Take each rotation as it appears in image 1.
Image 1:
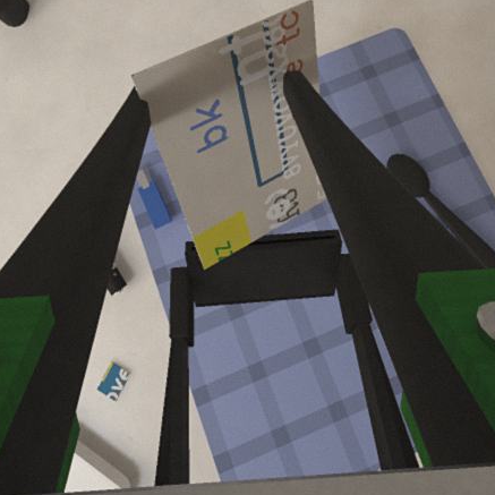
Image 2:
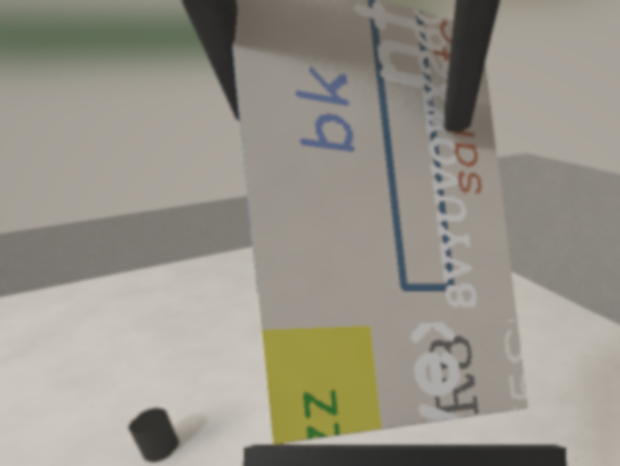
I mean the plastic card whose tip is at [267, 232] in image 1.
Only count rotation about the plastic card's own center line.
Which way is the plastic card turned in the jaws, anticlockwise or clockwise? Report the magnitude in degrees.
25° anticlockwise
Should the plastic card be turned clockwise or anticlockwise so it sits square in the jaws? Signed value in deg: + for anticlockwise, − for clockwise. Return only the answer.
-25
